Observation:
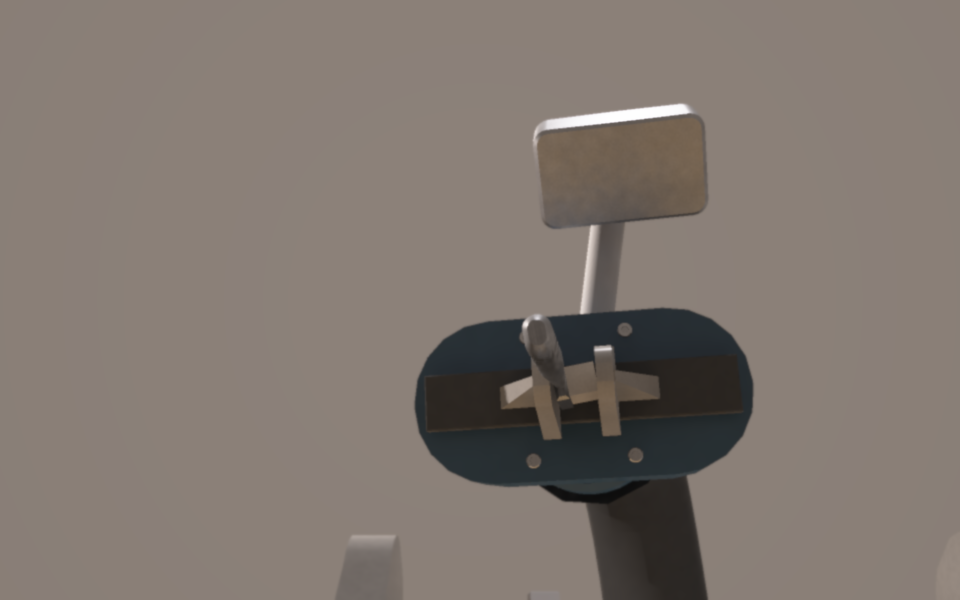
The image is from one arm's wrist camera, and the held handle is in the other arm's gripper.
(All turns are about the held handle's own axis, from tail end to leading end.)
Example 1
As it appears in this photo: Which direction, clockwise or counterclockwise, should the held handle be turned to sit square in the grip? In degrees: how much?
clockwise, 7°

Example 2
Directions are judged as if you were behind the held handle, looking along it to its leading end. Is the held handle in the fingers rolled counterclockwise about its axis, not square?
no
